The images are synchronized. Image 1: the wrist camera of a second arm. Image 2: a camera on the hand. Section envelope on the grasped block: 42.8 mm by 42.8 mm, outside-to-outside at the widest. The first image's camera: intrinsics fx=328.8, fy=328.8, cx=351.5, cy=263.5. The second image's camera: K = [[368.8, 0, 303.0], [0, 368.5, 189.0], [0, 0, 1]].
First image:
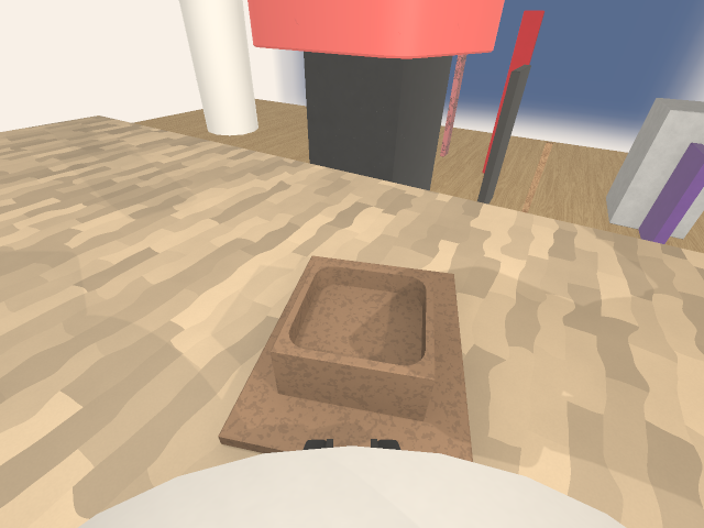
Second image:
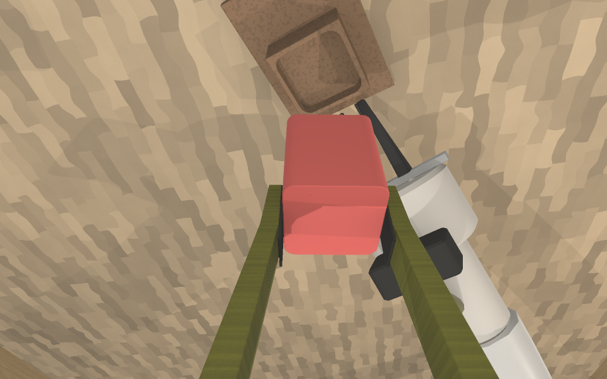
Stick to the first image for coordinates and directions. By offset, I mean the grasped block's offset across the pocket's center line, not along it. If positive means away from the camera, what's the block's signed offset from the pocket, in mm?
-3.3 mm
